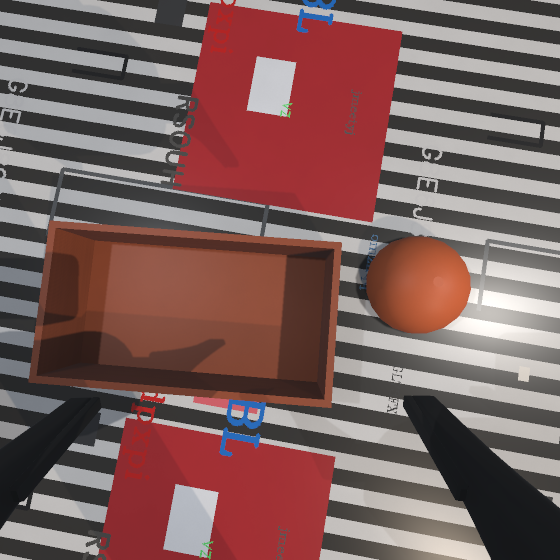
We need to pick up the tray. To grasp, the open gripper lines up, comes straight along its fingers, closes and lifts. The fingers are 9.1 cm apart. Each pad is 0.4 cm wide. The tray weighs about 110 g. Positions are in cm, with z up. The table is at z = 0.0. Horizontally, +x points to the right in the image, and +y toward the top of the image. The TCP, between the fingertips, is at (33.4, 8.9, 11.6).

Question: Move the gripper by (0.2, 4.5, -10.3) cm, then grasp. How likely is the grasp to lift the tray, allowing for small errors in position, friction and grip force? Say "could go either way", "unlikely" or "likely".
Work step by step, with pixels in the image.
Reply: Open fingertips: (200, 279) and (341, 277)
Their height above the table: 1.2 cm
Way in: clear.
The fingers overlap it by 2.9 cm from their tips.
Width at the pads: 0.3 cm
Once gripped, the pads press on it head-on.
Weight: about 110 g
Center of mass: (199, 310)
The pads can hold that.
Answer: likely

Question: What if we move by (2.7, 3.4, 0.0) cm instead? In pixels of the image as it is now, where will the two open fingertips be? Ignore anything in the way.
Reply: (193, 290) and (489, 287)

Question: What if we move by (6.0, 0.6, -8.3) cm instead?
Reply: (292, 345) and (452, 343)

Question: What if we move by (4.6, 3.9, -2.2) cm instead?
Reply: (258, 279) and (499, 277)

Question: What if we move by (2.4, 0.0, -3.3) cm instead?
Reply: (208, 375) and (431, 374)

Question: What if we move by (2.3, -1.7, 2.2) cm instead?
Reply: (139, 511) and (544, 510)

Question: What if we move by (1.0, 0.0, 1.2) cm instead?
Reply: (111, 415) and (457, 413)
